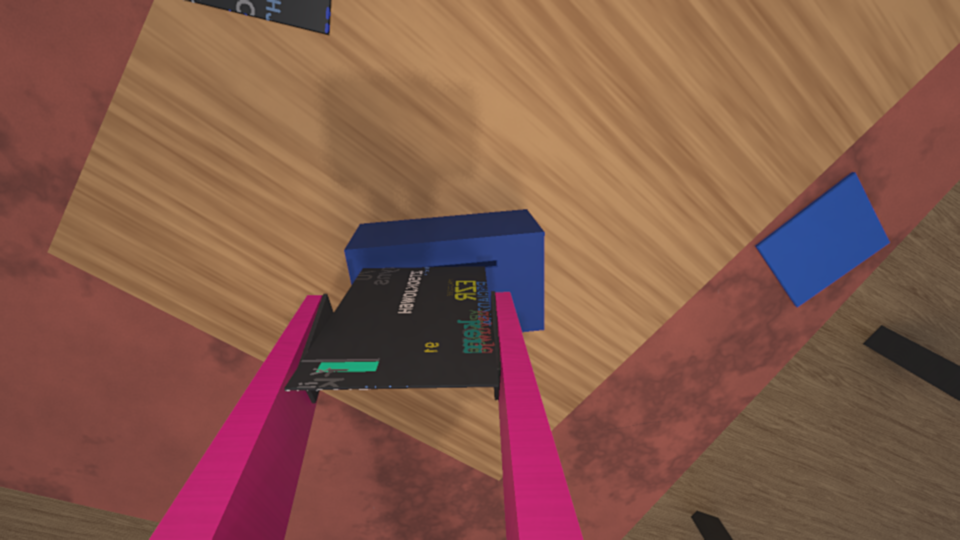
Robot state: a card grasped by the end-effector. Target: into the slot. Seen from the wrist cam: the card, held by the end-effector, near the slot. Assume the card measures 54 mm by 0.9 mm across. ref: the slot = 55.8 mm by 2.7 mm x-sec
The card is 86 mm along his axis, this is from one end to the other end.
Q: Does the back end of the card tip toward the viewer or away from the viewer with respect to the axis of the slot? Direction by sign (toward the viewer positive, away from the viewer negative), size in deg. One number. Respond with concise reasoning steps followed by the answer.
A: If it were straight, the card would be seen about 22° from end-on
It's seen about 21° from end-on
Its back end leans 22 - 21 = 1° toward the viewer, so its leading end points away from the viewer
So: 1

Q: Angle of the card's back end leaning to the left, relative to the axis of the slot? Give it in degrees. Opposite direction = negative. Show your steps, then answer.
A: Leading end at [424, 268]
50 mm back along its center line: [409, 320]
If it were straight, that would be at [419, 324]
The difference has a component of 9.6 px to the left
At about 3.03 px/mm, that's 9.6 / 3.03 = 3.2 mm
Its back end leans asin(3.2 / 50) = 4° that way, so its leading end points to the right
So: 4

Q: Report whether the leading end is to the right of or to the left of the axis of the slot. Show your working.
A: Leading end at [424, 268], slot at [435, 269]
Gap along the axis ≈ 2.8 mm
Pushed straight in, it lands at [424, 265]
Its miss has a component of 11.1 px to the left
Scale that way ≈ 2.24 px/mm
Offset = 11.1 / 2.24 = 5.0 mm
So: left

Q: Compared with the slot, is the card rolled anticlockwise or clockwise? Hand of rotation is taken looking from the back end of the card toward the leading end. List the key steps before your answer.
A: Across its leading end, its midline runs from [366, 268] to [481, 267]
Matched to the slot, that would run from [366, 272] to [481, 263]
So it's rolled about 4° clockwise
So: clockwise

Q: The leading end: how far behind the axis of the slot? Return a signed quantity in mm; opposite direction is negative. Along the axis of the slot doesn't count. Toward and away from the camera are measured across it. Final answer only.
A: -1.5
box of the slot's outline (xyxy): [372, 260, 496, 277]
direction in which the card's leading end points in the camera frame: [-0.02, -0.39, 0.92]
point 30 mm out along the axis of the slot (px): [434, 299]
